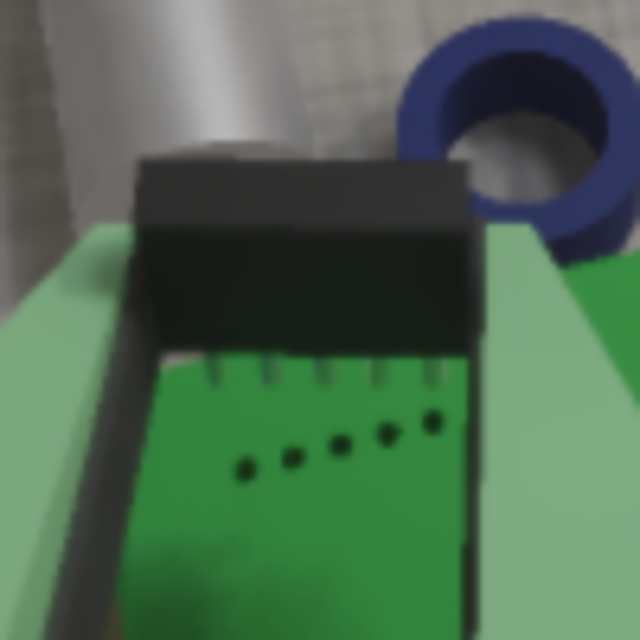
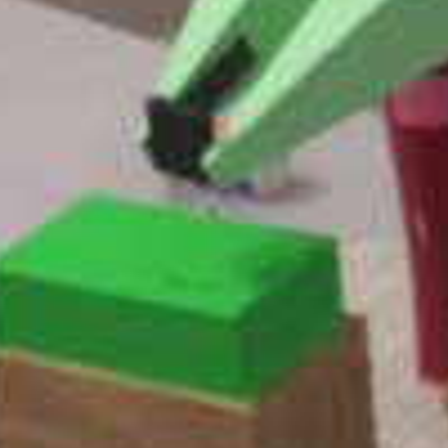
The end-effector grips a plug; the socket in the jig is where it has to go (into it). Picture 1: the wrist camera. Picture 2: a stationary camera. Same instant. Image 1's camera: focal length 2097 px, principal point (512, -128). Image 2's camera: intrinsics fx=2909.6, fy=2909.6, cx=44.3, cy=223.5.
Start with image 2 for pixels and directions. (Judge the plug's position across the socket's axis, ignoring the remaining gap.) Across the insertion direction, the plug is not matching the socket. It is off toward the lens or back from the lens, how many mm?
Back from the lens, 2 mm.
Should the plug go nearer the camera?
Yes
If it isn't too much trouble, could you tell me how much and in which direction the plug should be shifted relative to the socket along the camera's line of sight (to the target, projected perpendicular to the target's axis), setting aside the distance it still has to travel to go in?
2 mm toward the camera
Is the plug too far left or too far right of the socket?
right
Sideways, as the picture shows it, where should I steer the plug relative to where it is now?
Further left
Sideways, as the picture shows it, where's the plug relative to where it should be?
Too far right
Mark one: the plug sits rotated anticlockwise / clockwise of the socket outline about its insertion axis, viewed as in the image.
clockwise
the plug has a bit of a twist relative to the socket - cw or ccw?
cw
